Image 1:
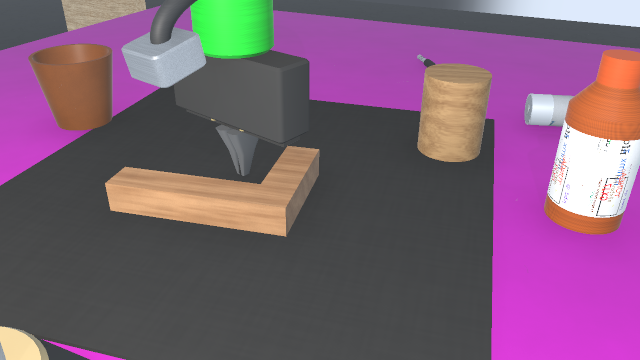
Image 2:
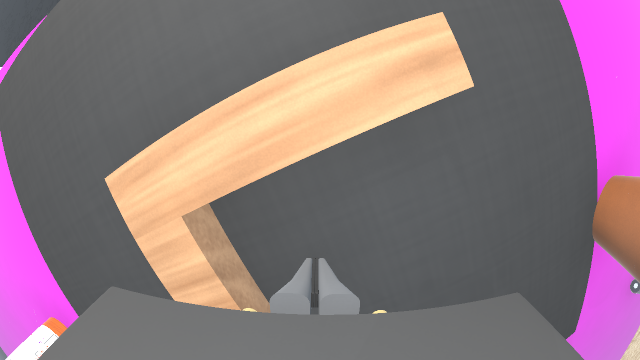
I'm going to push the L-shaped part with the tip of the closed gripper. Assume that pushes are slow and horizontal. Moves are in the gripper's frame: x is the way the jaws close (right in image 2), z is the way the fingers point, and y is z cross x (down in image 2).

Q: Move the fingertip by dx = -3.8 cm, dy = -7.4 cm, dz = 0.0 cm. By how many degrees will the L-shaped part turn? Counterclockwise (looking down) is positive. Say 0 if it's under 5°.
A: 11
